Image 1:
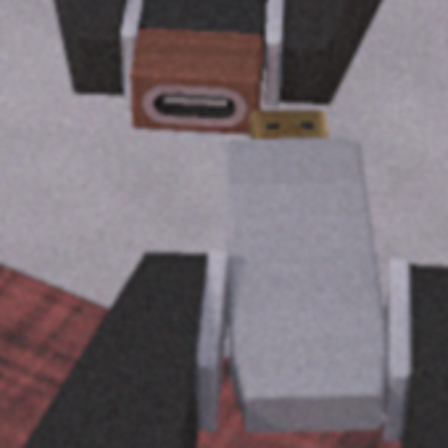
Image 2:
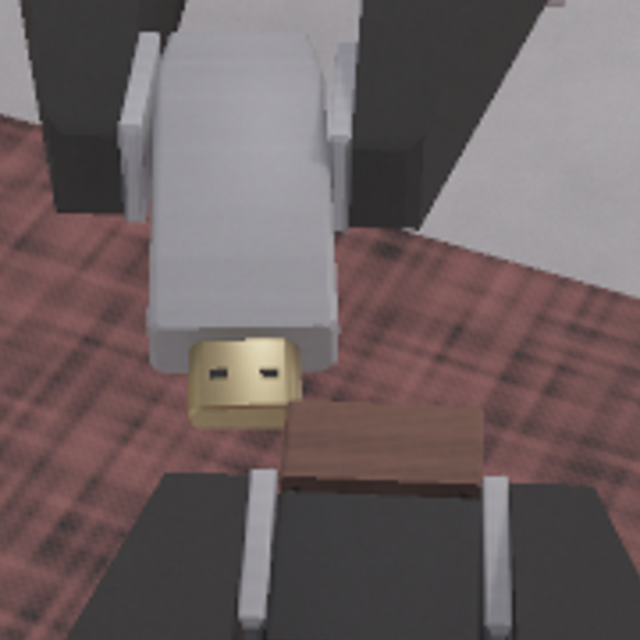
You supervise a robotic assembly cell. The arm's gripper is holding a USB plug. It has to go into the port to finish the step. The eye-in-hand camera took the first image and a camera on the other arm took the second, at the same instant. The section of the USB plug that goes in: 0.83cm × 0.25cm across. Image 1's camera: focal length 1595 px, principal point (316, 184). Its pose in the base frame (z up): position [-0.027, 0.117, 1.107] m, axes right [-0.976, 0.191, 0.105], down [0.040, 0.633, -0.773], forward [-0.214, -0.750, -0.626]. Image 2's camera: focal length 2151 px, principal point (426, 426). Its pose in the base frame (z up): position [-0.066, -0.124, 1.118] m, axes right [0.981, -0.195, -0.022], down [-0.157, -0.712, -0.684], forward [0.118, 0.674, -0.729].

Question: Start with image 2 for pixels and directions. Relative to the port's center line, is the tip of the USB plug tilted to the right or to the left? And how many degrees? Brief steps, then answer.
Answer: Tip at (245, 418)
30 mm back along its center line: (240, 149)
If it were straight, that would be at (276, 166)
The difference has a component of 36.0 px to the left
At about 12.26 px/mm, that's 36.0 / 12.26 = 2.9 mm
Its rear end leans asin(2.9 / 30) = 6° that way, so its tip points to the right
So: right, 6°
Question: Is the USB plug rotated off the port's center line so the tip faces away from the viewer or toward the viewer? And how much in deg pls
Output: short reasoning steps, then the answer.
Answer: Tip at (245, 418)
30 mm back along its center line: (240, 149)
If it were straight, that would be at (276, 166)
The difference has a component of 14.8 px toward the viewer
At about 9.81 px/mm, that's 14.8 / 9.81 = 1.5 mm
Its rear end leans asin(1.5 / 30) = 3° that way, so its tip points away from the viewer
So: away, 3°
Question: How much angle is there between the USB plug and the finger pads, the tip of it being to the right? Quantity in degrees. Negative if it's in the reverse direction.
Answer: 5
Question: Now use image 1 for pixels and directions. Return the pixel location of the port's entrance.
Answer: (194, 106)
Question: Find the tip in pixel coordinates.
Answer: (287, 117)
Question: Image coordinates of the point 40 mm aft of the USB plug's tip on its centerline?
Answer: (311, 388)
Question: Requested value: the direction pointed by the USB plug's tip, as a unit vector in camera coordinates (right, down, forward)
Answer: [-0.07, -0.62, 0.78]
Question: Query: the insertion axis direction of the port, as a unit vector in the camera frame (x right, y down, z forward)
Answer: [0.03, -0.67, 0.75]
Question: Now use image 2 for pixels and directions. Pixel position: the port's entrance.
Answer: (384, 440)
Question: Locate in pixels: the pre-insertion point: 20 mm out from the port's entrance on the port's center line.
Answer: (393, 262)
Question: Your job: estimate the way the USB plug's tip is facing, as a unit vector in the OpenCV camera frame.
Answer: [0.07, 0.73, -0.68]
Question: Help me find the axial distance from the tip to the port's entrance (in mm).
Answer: 1.3 mm
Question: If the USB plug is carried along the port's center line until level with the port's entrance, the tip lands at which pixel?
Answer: (243, 431)
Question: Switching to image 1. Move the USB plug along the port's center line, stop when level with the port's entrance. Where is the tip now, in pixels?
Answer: (288, 109)
